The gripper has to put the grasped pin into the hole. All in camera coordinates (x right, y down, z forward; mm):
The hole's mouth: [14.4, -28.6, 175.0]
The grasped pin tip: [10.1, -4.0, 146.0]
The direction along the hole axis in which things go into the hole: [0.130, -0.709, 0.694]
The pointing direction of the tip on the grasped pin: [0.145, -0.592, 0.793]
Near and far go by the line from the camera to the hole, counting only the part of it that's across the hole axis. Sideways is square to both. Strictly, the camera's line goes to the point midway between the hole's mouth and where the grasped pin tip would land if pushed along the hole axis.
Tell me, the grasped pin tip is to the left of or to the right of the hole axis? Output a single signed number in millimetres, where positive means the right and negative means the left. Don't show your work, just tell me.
0.6
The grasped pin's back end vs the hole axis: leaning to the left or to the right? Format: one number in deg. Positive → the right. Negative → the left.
-1.3
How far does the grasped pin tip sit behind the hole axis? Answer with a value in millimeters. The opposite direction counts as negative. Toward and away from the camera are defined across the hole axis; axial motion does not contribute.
-3.5
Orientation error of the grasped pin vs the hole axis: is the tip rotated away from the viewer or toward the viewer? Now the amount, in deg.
8.7° away
